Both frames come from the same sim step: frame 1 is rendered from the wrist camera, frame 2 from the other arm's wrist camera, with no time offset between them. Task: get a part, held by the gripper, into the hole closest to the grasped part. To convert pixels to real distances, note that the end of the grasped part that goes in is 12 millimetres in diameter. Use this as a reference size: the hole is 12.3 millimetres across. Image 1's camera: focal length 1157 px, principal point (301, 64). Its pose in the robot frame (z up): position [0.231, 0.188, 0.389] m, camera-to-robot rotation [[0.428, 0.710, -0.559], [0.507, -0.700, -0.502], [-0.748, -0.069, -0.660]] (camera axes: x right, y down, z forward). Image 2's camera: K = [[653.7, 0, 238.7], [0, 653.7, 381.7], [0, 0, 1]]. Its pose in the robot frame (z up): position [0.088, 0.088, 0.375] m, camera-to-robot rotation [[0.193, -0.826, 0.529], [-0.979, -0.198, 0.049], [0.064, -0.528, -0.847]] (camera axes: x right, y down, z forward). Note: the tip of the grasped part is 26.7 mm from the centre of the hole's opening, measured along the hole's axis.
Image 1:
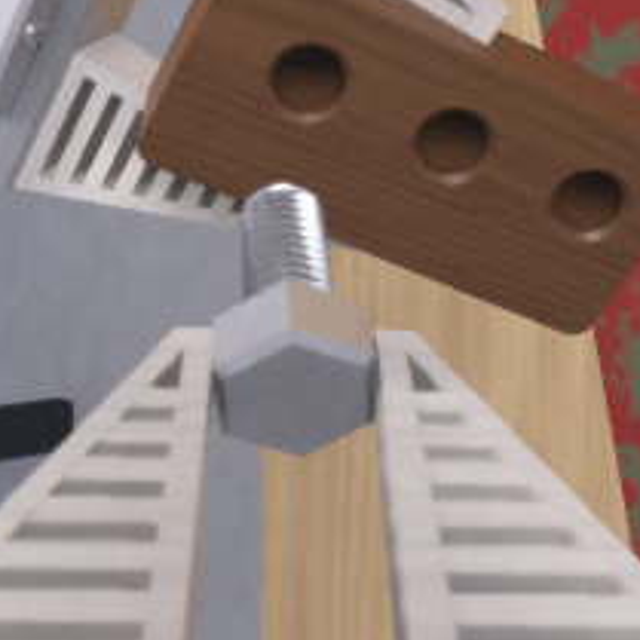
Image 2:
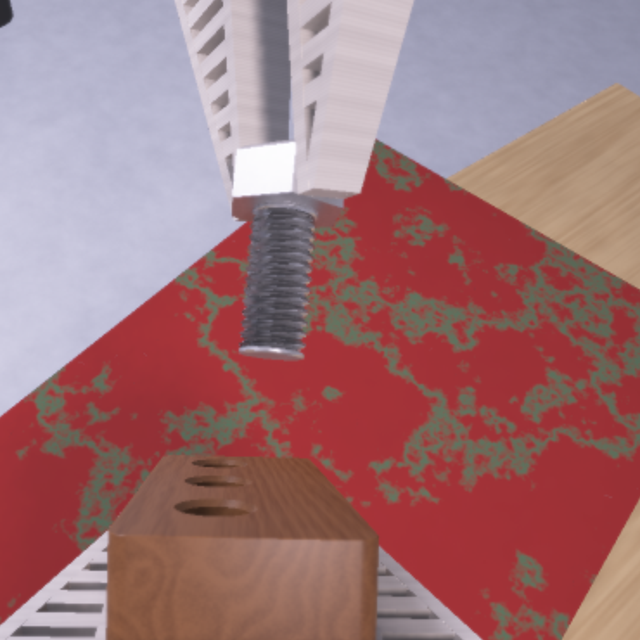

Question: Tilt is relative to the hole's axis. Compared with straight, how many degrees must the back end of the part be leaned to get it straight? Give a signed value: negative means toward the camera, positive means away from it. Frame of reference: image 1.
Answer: -6°

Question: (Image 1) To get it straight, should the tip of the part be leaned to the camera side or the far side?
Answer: Lean it 6° to the far side.

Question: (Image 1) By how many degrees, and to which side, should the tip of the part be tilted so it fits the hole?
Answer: 2° to the right

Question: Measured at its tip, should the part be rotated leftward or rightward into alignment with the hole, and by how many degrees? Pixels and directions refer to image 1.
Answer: Rightward, 2°

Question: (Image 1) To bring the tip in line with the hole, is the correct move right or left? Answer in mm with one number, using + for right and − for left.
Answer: 5

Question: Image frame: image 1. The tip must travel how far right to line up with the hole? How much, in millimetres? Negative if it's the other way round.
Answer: 5

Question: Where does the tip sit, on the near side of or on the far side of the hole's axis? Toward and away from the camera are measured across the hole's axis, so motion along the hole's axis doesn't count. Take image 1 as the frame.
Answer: Far side

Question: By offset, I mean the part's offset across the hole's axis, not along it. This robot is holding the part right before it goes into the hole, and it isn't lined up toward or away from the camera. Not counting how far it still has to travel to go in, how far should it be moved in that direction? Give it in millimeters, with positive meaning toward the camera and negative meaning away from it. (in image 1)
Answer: +7 mm

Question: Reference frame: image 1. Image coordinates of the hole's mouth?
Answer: (308, 83)

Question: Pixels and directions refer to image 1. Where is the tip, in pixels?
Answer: (282, 215)

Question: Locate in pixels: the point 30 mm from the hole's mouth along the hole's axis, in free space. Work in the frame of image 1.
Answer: (316, 179)

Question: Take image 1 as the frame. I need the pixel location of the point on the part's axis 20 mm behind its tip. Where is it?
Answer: (289, 313)

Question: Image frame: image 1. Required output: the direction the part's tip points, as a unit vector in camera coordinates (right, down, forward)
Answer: [-0.06, -0.51, 0.86]

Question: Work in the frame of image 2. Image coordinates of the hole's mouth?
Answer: (215, 507)

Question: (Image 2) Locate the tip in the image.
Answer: (271, 356)

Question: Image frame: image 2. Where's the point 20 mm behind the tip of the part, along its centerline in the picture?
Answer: (281, 243)

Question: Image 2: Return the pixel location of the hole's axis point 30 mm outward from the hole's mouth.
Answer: (219, 336)

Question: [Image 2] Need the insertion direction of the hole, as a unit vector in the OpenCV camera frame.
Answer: [-0.02, 1.00, 0.02]

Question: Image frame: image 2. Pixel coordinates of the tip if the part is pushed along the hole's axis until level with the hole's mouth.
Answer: (267, 509)

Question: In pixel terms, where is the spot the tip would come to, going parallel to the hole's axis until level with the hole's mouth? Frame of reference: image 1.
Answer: (279, 126)
